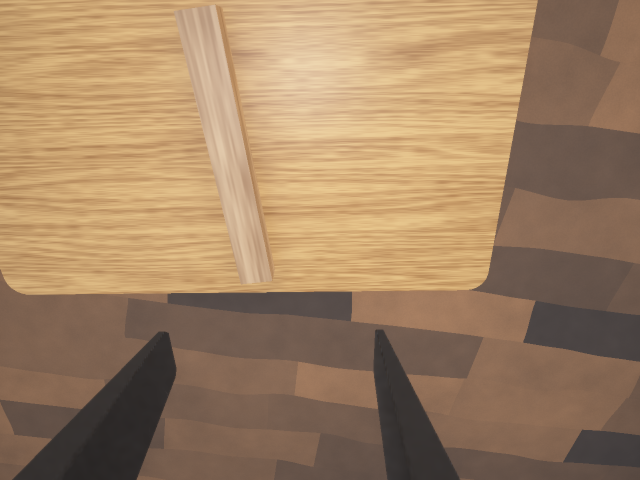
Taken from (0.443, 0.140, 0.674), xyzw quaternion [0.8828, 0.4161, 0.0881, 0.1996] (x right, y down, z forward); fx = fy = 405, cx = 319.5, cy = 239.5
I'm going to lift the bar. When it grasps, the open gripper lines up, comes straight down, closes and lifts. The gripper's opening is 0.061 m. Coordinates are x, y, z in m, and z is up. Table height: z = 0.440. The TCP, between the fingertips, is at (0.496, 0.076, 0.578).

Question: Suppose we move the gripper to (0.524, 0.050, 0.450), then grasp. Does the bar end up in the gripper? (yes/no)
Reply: no
